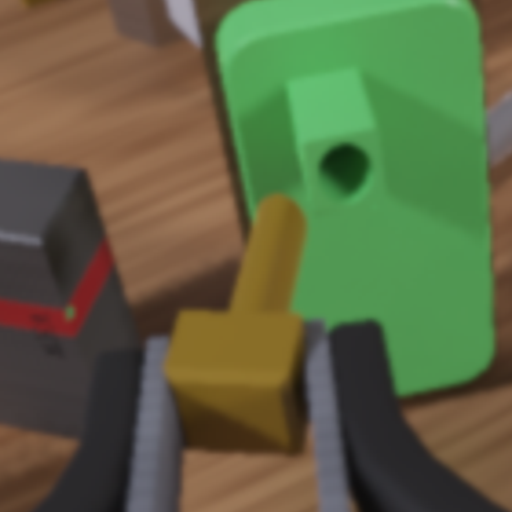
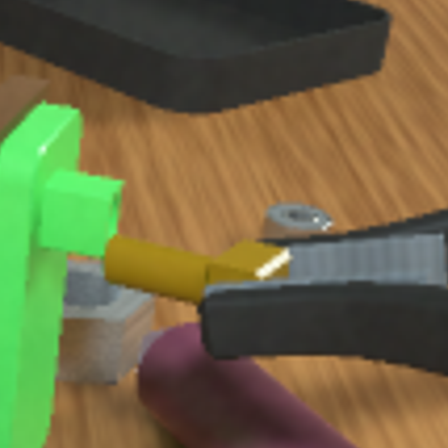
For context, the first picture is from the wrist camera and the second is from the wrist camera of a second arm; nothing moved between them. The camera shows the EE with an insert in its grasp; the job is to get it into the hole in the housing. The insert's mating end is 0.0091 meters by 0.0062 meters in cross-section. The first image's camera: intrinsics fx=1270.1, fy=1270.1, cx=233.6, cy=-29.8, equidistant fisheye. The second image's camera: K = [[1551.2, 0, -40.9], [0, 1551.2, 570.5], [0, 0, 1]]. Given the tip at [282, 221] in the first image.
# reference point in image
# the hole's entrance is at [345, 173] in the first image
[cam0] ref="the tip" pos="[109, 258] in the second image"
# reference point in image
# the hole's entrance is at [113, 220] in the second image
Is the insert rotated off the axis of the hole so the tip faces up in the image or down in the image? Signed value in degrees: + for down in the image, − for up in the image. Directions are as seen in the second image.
-2

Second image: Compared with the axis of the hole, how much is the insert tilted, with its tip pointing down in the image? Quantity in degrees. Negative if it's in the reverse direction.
-2

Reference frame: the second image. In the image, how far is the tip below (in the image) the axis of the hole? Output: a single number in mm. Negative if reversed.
7

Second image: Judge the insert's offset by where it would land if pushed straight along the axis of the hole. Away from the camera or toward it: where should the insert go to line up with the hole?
Away from it

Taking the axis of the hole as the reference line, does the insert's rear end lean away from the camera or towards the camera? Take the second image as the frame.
towards

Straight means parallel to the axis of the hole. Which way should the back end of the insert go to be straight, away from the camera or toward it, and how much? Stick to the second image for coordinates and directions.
Away from the camera, 17 degrees.

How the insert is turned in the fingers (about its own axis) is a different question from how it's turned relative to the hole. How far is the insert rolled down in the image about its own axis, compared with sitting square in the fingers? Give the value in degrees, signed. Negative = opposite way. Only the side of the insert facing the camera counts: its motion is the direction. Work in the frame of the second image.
0

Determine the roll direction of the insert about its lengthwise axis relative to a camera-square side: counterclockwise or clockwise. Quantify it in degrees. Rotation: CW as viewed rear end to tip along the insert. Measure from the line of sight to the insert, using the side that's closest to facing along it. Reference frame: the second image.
Hard to tell from this view: somewhere between 19° counterclockwise and 57° counterclockwise. I'd look again from closer, or from another side.

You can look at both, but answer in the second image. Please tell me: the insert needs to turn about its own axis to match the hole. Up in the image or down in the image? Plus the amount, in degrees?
down, 1°
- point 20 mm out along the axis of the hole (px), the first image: [377, 292]
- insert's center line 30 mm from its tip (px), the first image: [236, 406]
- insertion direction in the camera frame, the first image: [-0.10, -0.51, 0.85]
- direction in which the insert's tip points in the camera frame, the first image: [0.19, -0.47, 0.86]
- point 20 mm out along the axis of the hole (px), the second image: [221, 240]
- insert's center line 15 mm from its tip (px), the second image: [184, 276]
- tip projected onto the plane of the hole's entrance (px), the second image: [99, 256]
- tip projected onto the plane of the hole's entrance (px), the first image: [280, 210]
